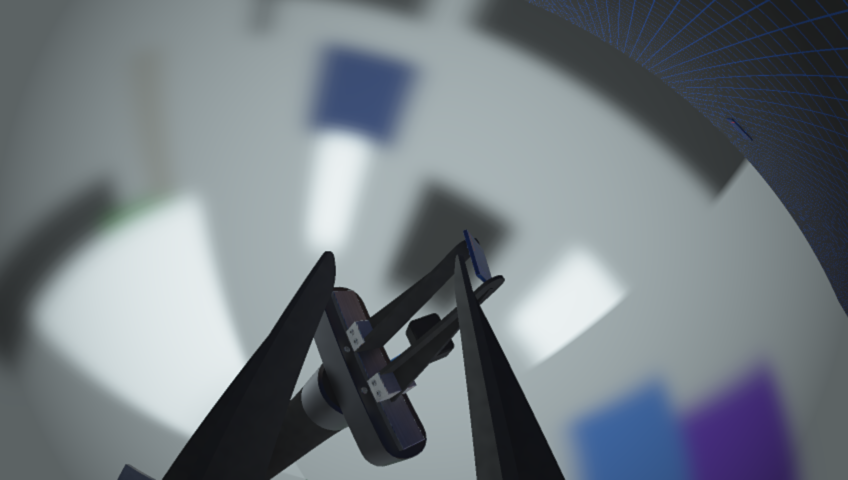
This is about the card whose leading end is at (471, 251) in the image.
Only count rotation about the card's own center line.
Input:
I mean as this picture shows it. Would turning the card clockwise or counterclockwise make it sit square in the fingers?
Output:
counterclockwise
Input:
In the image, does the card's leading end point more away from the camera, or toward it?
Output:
toward
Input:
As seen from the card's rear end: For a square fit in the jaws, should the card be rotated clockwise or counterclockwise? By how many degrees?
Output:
16° clockwise
